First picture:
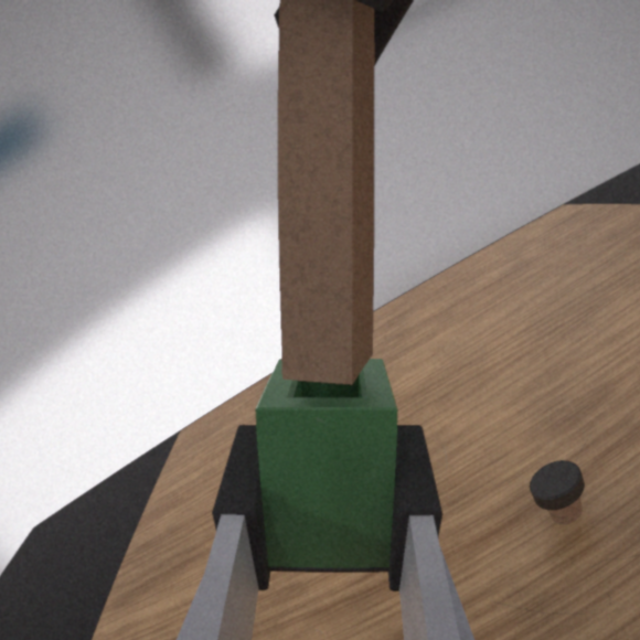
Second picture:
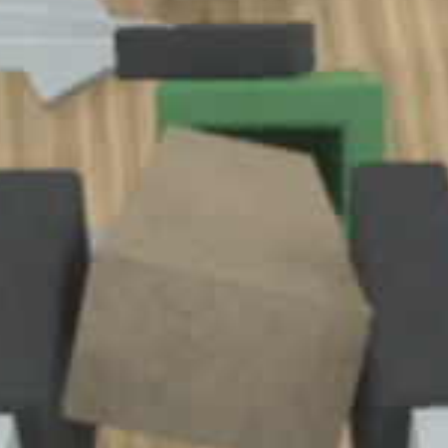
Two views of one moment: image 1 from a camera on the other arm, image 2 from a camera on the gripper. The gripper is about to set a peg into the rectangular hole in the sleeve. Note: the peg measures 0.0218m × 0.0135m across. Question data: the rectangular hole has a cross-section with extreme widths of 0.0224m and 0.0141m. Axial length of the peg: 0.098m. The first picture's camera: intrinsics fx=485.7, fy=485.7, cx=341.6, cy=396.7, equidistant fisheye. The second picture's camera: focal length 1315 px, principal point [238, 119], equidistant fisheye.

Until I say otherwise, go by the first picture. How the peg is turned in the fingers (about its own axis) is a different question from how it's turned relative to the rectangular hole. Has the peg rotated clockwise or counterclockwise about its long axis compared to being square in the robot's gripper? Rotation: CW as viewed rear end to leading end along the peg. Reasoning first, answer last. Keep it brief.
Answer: Across its leading end, its midline runs from [300, 363] to [363, 368]
Square in the fingers, that would run from [298, 365] to [364, 365]
So it's rolled about 14° clockwise
Final answer: clockwise

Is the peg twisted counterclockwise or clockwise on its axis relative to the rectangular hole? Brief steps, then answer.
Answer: Across its leading end, its midline runs from [300, 363] to [363, 368]
Matched to the rectangular hole, that would run from [298, 365] to [364, 365]
So it's rolled about 14° clockwise
Final answer: clockwise

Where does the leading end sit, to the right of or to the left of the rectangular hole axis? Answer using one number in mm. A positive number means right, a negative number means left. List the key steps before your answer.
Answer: Leading end at [331, 365], rectangular hole at [328, 379]
Gap along the axis ≈ 4.9 mm
Pushed straight in, it lands at [331, 388]
Its miss has a component of 2.8 px right
Scale that way ≈ 4.63 px/mm
Offset = 2.8 / 4.63 = 0.6 mm
Final answer: 0.6

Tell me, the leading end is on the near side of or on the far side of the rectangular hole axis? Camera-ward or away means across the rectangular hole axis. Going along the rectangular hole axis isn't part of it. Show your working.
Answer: Leading end at [331, 365], rectangular hole at [328, 379]
Gap along the axis ≈ 4.9 mm
Pushed straight in, it lands at [331, 388]
Its miss has a component of 9.1 px to the near side
Scale that way ≈ 1.45 px/mm
Offset = 9.1 / 1.45 = 6.3 mm
Final answer: near side

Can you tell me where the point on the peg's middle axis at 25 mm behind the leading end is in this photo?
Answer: [330, 243]

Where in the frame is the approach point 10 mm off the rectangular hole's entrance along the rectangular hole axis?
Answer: [328, 335]

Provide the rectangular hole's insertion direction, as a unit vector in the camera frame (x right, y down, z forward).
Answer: [0.00, 0.94, 0.34]

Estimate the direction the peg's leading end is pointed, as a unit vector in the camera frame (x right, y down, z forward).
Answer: [0.00, 0.94, 0.34]

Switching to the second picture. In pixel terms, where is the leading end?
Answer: [230, 184]

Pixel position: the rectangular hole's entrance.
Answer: [271, 174]

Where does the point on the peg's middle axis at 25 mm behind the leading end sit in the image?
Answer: [227, 211]

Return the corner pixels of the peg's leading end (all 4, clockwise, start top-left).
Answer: [168, 125], [311, 156], [291, 243], [149, 212]

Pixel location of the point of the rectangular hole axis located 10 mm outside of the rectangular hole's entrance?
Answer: [272, 183]

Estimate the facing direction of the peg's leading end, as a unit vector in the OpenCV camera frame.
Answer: [0.01, -0.09, 1.00]

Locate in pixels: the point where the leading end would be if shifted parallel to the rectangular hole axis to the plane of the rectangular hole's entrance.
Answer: [230, 179]
